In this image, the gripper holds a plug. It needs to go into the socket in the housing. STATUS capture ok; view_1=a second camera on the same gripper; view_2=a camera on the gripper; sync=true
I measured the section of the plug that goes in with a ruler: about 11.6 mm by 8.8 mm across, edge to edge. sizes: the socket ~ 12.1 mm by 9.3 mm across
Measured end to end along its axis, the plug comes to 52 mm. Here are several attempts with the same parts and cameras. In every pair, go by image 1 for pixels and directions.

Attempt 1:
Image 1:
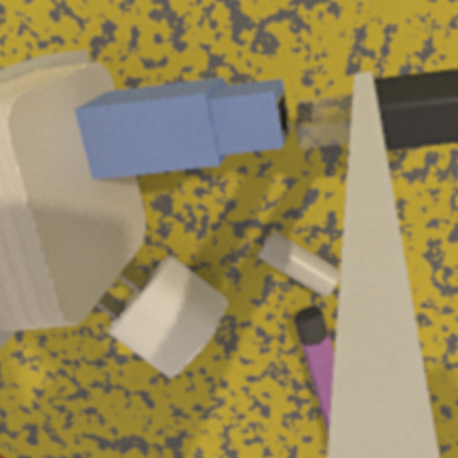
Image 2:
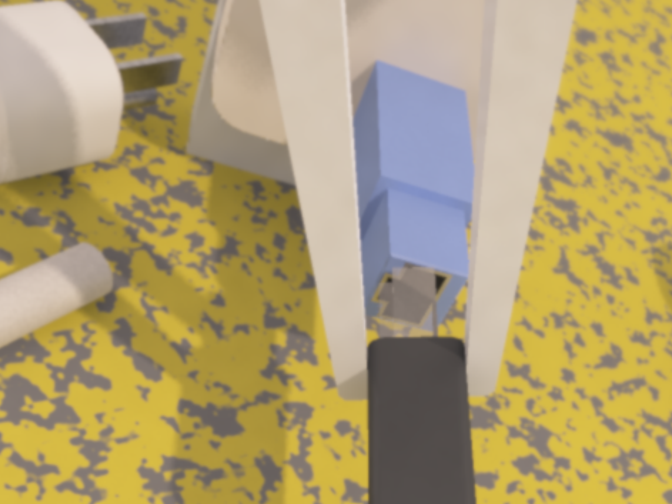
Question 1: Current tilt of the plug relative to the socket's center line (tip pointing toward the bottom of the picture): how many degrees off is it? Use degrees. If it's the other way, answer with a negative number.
0

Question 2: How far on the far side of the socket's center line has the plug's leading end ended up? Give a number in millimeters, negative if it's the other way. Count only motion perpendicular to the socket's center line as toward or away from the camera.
-4.0
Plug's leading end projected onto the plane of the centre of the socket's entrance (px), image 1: (281, 125)
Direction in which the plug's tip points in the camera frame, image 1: [-0.99, 0.12, 0.06]

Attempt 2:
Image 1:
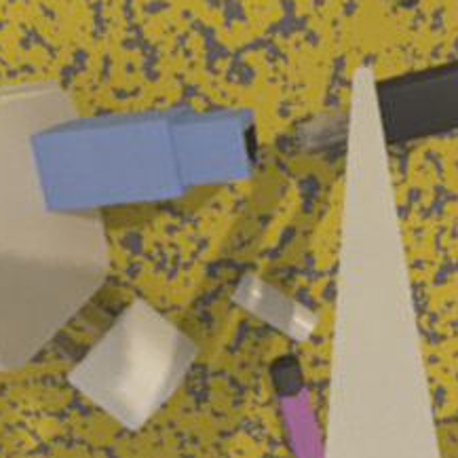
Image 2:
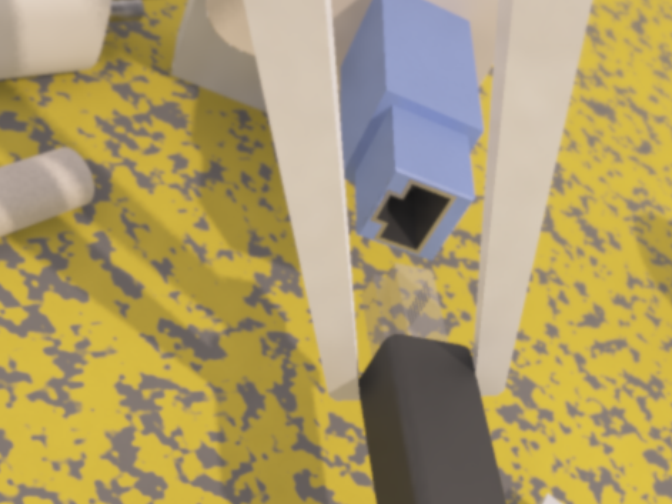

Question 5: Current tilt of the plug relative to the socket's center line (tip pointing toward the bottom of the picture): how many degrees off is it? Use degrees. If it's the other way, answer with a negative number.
8

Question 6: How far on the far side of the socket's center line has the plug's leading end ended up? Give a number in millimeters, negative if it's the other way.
5.5
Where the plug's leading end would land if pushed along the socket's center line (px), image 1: (256, 138)
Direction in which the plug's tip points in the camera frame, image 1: [-0.96, 0.25, 0.09]

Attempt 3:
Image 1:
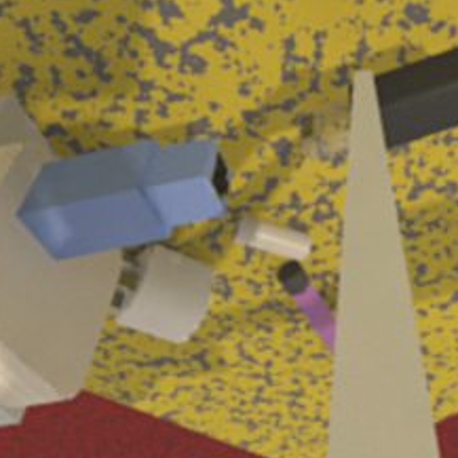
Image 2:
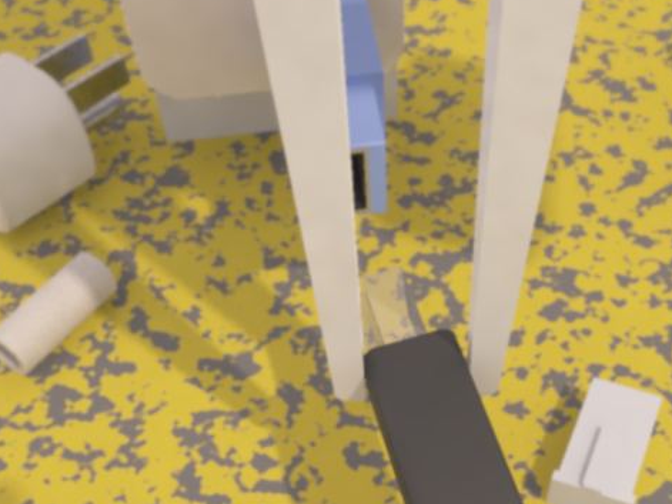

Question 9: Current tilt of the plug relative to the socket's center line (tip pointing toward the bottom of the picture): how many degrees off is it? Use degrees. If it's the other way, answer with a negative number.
6

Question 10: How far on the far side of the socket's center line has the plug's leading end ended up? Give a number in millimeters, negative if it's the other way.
0.4
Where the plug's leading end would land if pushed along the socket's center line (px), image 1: (216, 157)
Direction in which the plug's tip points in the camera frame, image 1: [-0.93, 0.31, 0.20]

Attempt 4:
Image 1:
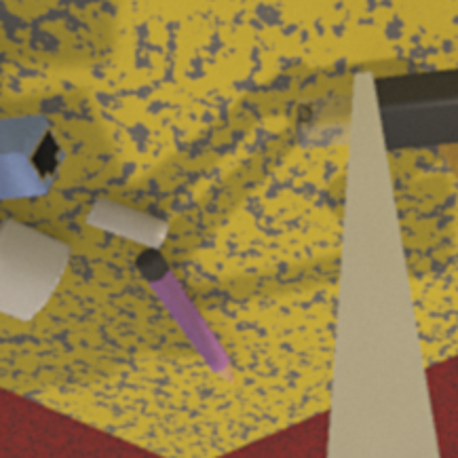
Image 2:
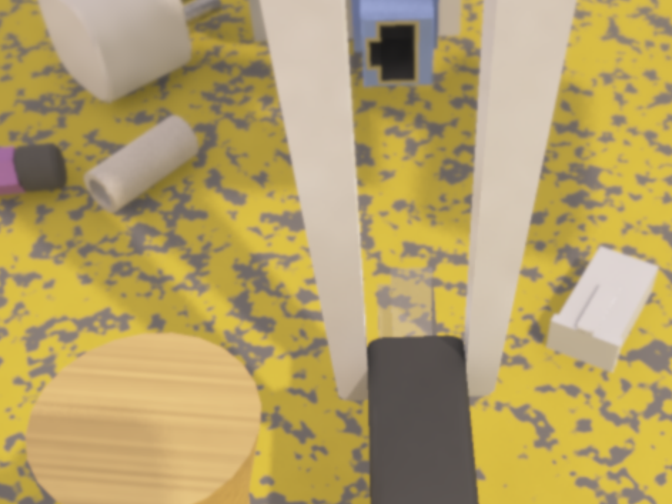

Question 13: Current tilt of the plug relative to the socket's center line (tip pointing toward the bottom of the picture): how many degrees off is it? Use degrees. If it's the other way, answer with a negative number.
0

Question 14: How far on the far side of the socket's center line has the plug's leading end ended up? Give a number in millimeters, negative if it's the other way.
0.0
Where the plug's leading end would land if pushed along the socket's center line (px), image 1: (45, 153)
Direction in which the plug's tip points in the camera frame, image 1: [-0.99, 0.12, 0.08]

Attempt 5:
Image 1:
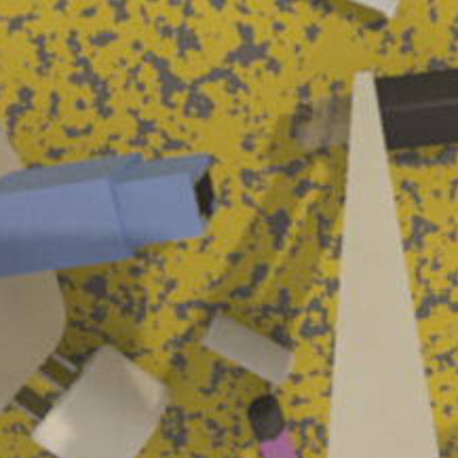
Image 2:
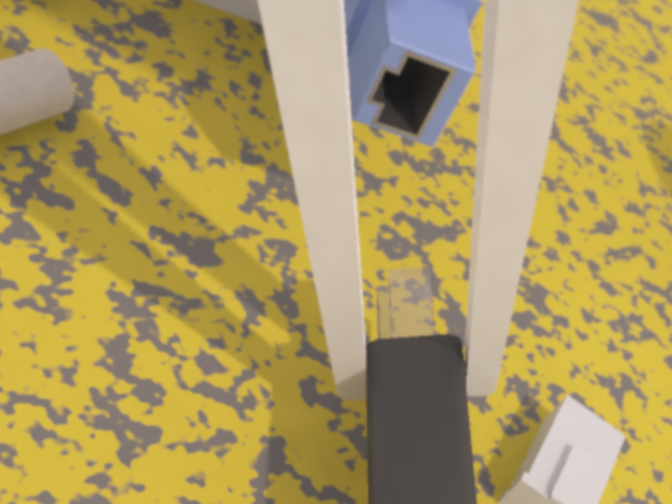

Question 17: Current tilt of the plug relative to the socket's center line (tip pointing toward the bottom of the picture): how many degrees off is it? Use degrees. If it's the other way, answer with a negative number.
-2

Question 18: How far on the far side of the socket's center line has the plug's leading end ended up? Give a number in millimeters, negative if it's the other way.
17.6
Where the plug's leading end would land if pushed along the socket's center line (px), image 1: (219, 136)
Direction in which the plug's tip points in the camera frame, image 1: [-0.99, 0.12, 0.08]
